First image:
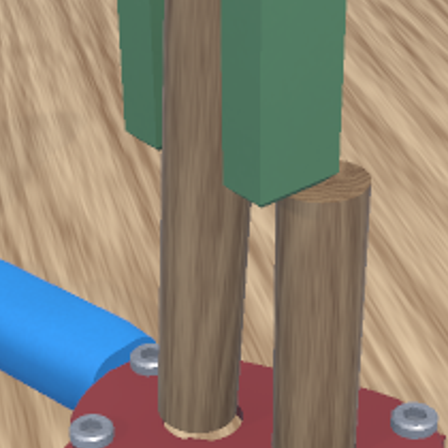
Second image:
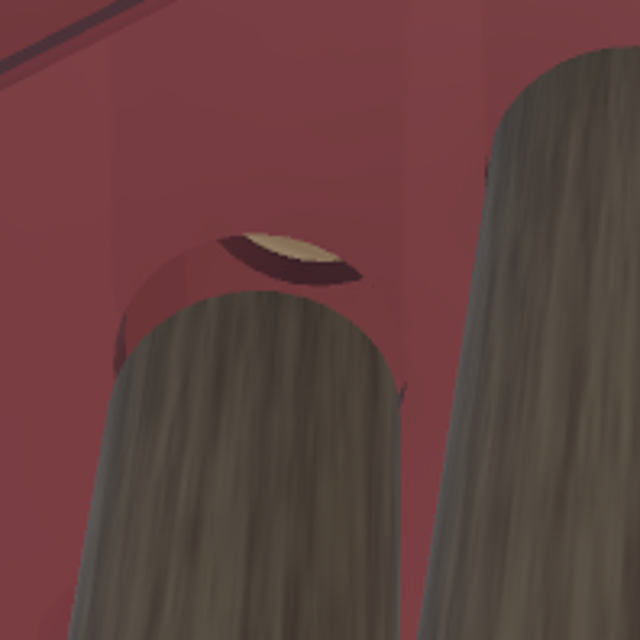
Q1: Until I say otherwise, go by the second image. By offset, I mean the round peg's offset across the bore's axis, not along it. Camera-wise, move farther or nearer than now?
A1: Nearer
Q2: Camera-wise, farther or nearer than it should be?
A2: Farther
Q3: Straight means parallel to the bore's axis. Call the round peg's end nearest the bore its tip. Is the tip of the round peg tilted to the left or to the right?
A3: The tip is tilted to the left.
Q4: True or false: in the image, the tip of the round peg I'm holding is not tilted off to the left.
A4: False
